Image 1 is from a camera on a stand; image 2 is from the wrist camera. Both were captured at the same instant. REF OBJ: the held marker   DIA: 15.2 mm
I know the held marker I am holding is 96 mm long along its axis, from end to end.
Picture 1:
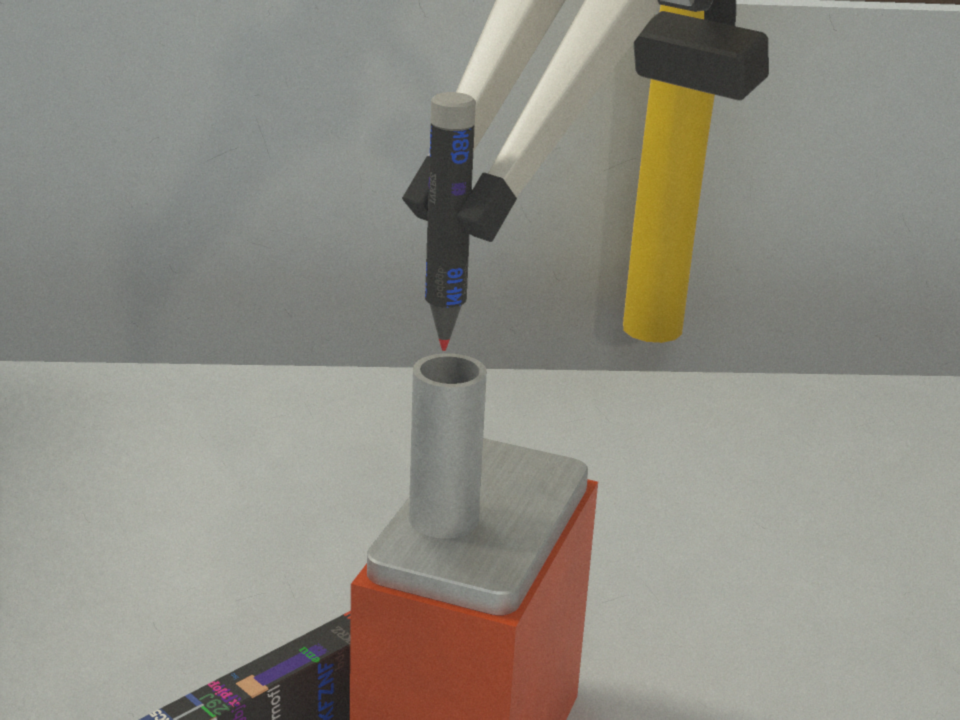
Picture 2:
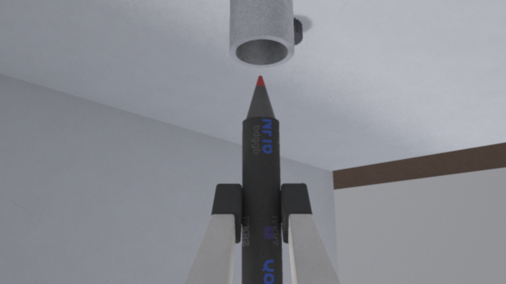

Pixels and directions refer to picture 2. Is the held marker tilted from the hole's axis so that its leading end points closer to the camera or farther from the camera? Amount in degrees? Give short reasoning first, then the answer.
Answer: If it were straight, the held marker would be seen about 64° from end-on
It's seen about 64° from end-on
Its tail end leans 64 - 64 = 0°
Answer: 0°
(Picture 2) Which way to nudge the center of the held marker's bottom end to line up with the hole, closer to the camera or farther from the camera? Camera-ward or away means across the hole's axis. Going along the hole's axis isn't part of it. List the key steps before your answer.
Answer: Picture 2: leading end at (260, 76), hole at (261, 52)
Picture 1: leading end at (443, 350), hole at (449, 370)
Let g be the gap along the axis, d the offset away from picture 2's camera, and s the offset to the right in picture 2
s ≈ -0.7 mm
In picture 2 it looks 9.7 mm out along the axis: 0.88 g + 0.48 d = 9.7
In picture 1 it looks 7.3 mm out along the axis: 0.89 g - 0.36 d - 0.28 s = 7.3
Solving: g = 9.3 mm, d = 3.2 mm
Answer: closer
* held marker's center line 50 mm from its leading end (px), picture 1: (448, 224)
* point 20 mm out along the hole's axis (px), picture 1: (451, 321)
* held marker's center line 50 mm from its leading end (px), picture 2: (261, 192)
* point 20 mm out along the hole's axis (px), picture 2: (262, 96)
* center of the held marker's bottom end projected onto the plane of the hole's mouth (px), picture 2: (260, 56)
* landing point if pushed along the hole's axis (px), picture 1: (443, 372)
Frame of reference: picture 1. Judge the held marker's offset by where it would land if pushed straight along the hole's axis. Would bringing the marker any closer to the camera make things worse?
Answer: Yes
